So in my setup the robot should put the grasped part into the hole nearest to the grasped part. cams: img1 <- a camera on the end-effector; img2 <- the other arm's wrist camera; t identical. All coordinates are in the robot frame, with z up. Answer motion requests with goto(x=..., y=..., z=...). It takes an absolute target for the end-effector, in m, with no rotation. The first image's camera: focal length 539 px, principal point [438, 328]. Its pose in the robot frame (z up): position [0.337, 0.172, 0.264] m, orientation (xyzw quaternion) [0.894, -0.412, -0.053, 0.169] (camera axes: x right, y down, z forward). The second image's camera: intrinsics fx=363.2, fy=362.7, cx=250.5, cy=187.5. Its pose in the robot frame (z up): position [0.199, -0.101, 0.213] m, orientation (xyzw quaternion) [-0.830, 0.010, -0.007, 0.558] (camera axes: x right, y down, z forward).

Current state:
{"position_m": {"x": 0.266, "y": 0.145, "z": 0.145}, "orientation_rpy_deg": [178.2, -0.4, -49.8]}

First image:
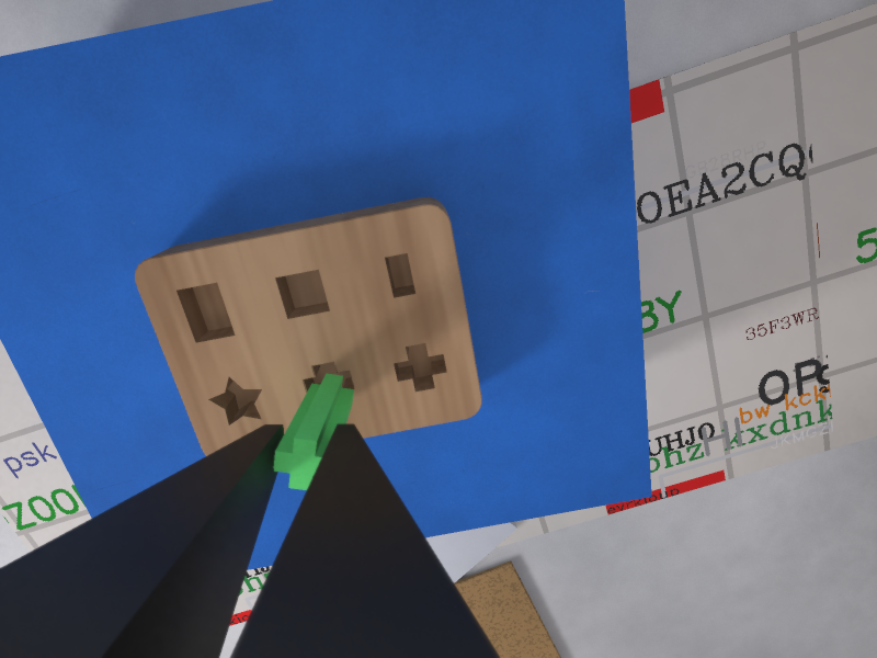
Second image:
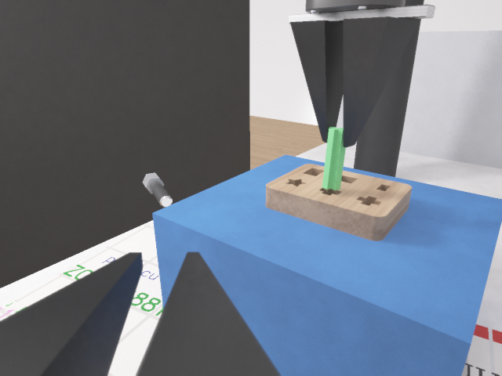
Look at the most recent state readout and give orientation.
[178.2, -0.4, -49.8]
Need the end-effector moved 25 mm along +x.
goto(x=0.291, y=0.145, z=0.145)
